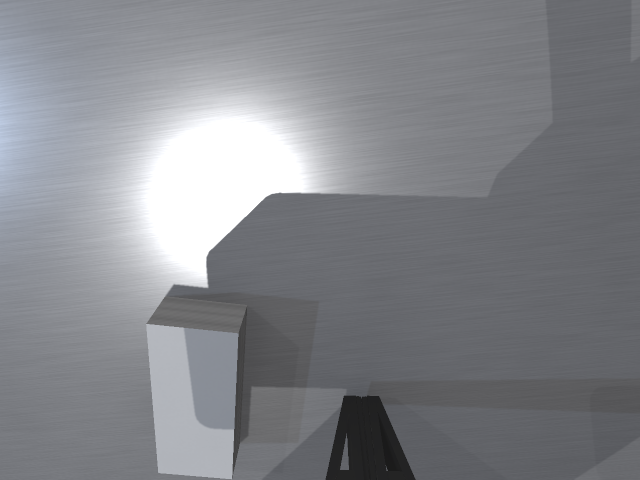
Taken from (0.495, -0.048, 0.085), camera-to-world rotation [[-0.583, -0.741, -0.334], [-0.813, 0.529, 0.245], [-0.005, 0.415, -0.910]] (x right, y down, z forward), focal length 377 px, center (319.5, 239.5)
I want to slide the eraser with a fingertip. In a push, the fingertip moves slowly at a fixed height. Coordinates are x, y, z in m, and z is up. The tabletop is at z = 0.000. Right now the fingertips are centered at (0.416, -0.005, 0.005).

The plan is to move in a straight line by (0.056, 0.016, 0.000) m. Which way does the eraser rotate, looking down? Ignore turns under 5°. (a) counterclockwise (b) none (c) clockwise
a
